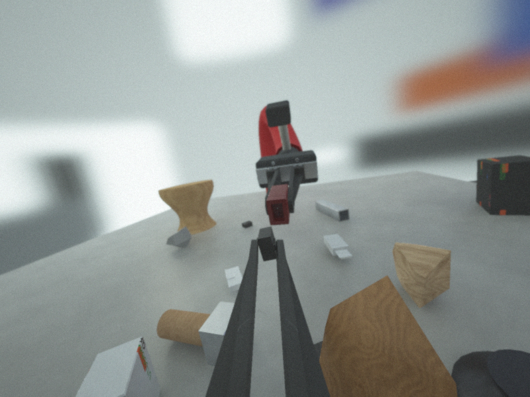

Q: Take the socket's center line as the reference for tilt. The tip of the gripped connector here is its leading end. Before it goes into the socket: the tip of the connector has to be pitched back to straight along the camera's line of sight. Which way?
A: Toward the lens
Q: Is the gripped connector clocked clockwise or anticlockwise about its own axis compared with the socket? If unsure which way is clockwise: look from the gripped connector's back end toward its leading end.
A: Anticlockwise
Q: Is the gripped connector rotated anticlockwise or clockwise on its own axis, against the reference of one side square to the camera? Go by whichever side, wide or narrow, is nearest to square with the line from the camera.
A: Anticlockwise
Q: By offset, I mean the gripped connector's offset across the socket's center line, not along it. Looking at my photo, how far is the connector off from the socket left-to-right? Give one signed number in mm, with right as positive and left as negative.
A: -3 mm
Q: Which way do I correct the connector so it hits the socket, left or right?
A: right
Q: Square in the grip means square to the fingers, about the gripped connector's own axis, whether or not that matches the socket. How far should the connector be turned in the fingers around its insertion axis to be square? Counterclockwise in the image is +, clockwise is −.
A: -15°
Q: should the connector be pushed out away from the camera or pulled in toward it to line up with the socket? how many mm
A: pulled in toward the camera, 8 mm
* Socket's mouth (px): (277, 212)
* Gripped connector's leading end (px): (268, 236)
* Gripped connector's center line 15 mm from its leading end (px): (267, 247)
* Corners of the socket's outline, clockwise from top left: (270, 204), (282, 203), (284, 220), (273, 221)
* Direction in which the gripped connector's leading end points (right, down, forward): [0.07, -0.30, 0.95]
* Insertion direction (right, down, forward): [0.15, -0.36, 0.92]
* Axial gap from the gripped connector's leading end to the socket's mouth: 25 mm
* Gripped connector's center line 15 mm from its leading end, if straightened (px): (265, 249)
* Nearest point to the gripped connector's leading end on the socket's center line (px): (274, 227)
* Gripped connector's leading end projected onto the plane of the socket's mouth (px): (272, 220)
